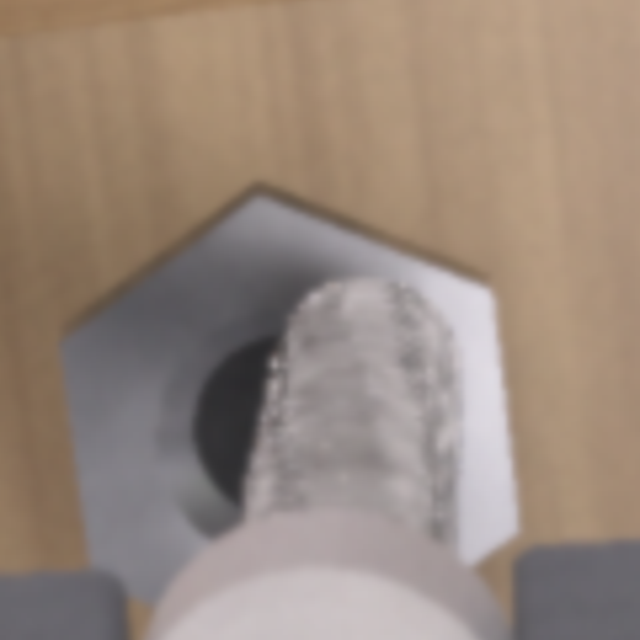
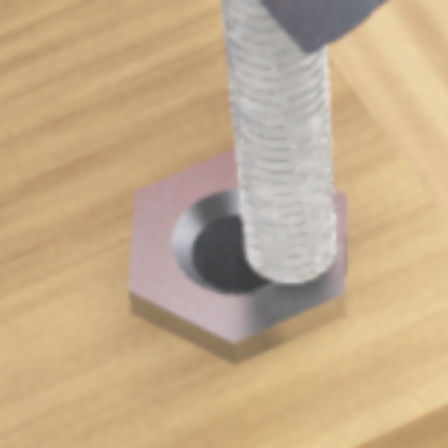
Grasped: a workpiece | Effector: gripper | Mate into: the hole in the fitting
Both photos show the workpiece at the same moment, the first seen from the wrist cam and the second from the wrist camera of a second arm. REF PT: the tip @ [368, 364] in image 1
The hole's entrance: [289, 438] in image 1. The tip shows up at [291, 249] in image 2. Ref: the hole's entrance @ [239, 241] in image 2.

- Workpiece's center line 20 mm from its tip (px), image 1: [351, 509]
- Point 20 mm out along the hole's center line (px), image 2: [232, 86]
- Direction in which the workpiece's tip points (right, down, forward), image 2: [0.04, 0.53, 0.84]
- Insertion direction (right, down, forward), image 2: [0.00, 0.49, 0.87]
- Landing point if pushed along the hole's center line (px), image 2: [291, 258]
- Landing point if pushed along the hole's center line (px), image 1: [367, 356]
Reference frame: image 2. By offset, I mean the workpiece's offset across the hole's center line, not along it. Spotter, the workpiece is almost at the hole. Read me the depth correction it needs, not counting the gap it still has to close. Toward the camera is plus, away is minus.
-1.9 mm
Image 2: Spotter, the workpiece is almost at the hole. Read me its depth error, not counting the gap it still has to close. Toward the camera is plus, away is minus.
+1.9 mm
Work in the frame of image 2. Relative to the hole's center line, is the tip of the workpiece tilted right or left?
Right
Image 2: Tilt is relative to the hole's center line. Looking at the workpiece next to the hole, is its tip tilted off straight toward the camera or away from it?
Its tip is tilted off toward the camera.
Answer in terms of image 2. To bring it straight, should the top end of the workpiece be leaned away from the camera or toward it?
Lean it 3 degrees toward the camera.
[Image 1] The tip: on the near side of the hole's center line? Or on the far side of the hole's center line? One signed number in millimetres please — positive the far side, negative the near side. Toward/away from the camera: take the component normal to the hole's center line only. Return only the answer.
-3.3
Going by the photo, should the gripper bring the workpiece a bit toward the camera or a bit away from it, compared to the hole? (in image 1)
A bit away from the camera, 3.3 mm.
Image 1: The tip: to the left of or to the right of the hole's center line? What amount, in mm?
3.5 mm right
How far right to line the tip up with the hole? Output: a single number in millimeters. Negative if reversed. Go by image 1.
-3.5
